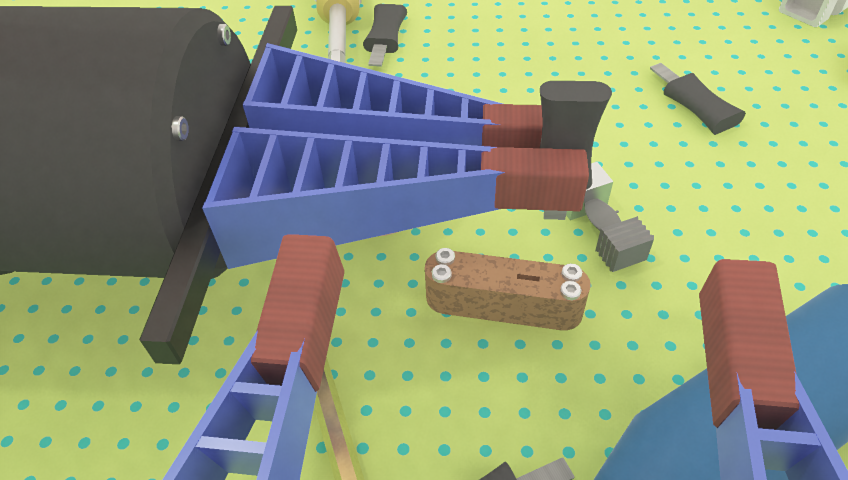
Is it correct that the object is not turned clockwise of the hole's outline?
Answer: Yes

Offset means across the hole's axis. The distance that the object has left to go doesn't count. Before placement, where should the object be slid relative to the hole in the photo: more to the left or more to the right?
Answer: It should be slid more to the left.

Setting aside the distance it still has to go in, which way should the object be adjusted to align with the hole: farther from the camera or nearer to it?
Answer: Nearer

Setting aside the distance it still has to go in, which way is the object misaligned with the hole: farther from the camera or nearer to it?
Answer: Farther

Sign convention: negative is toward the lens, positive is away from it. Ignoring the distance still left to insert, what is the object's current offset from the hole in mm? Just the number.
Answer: 3
